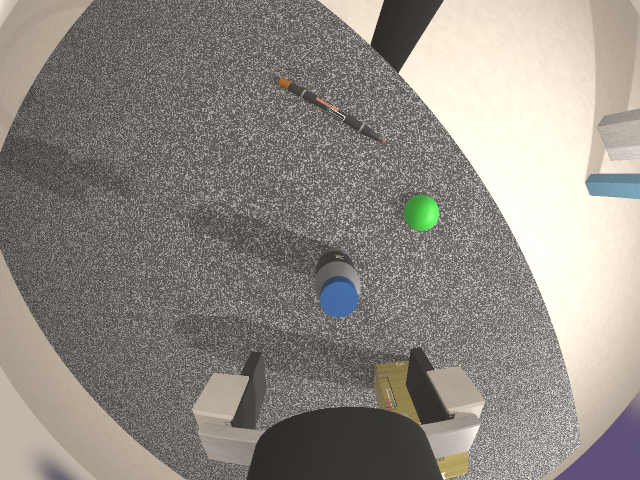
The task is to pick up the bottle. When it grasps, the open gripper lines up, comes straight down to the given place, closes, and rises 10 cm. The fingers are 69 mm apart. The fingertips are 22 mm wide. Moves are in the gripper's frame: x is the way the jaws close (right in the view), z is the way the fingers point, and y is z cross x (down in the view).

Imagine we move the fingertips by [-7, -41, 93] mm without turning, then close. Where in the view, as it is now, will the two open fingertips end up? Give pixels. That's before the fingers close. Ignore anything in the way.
[277, 250] and [368, 248]

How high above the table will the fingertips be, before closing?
87 mm

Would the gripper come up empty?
Yes
